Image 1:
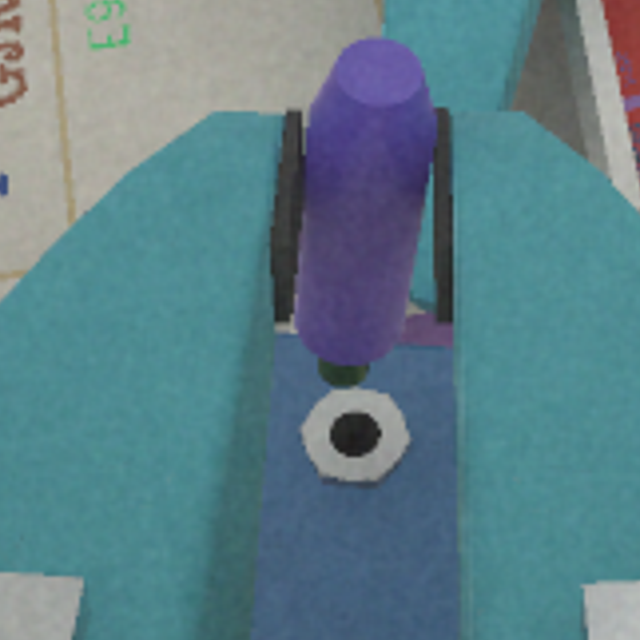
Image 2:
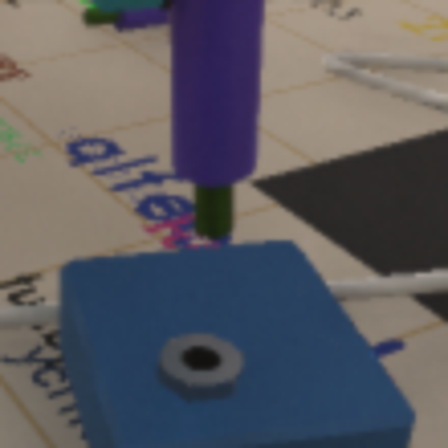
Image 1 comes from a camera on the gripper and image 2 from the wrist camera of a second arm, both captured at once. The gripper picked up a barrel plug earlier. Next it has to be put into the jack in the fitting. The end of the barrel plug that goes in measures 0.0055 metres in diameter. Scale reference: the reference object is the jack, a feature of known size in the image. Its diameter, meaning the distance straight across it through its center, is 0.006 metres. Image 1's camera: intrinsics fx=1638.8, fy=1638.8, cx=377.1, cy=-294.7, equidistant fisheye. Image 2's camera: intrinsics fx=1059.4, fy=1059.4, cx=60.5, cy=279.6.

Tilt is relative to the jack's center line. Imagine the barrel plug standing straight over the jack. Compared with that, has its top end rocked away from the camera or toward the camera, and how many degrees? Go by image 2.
Toward the camera, 5.6 degrees.
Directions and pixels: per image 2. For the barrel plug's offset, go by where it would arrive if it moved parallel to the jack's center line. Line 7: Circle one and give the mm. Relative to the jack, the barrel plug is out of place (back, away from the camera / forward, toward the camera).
Back, away from the camera, 1.1 mm
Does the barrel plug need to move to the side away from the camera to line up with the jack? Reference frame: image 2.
No
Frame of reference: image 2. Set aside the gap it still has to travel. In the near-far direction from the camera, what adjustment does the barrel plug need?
Move it nearer the camera.
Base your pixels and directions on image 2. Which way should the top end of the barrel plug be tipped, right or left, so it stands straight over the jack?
It should be tipped right.
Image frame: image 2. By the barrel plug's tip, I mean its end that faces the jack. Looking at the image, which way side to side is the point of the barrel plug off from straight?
Right
